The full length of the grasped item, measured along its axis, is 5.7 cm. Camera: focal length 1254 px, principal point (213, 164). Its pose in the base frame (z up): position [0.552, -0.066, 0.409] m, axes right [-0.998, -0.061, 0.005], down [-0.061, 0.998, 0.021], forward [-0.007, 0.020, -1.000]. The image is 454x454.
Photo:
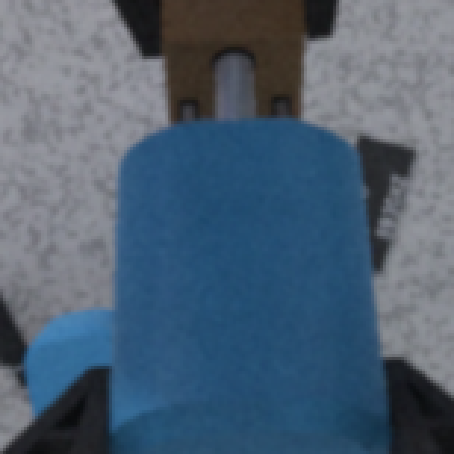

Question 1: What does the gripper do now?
It's lined up and straight, so guide it straight in.
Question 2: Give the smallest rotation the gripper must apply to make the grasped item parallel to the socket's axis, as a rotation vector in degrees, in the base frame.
[0, 0, 0]
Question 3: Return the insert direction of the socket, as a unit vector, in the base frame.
[0.07, -0.78, -0.62]
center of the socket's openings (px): (234, 91)
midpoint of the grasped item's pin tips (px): (234, 92)
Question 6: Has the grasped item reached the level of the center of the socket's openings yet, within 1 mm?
yes
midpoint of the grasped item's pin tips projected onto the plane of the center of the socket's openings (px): (234, 91)
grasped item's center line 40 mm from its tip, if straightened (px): (245, 358)
